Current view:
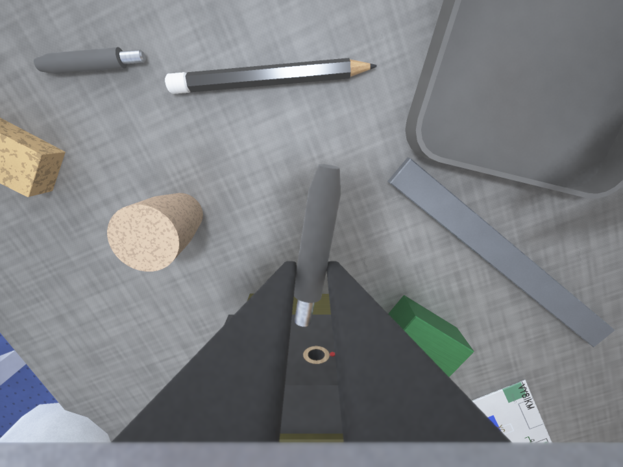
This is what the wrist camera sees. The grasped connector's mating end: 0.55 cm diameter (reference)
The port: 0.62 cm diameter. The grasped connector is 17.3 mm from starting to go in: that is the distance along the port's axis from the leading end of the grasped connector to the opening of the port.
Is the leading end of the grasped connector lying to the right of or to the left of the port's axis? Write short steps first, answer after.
Tip at [302, 323], port at [316, 354]
Gap along the axis ≈ 17.3 mm
Pushed straight in, it lands at [302, 366]
Its miss has a component of 13.5 px to the left
Scale that way ≈ 2.82 px/mm
Offset = 13.5 / 2.82 = 4.8 mm
Final answer: Left

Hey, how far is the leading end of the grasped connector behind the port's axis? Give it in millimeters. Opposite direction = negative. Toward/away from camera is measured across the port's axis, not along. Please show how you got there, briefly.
Tip at [302, 323], port at [316, 354]
Gap along the axis ≈ 17.3 mm
Pushed straight in, it lands at [302, 366]
Its miss has a component of 11.7 px toward the viewer
Scale that way ≈ 1.95 px/mm
Offset = 11.7 / 1.95 = 6.0 mm
Final answer: -6.0

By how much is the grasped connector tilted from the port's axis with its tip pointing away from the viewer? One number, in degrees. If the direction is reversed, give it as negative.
2
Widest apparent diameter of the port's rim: 17 px
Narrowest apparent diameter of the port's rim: 11 px
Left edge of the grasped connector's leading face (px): [296, 322]
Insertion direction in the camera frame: [0.00, 0.95, 0.32]
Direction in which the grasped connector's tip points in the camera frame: [-0.15, 0.92, 0.35]
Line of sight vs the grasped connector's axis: 54 deg
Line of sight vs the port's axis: 51 deg
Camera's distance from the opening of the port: 12.5 cm
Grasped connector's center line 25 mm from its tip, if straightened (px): [301, 252]
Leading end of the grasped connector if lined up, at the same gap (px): [316, 313]
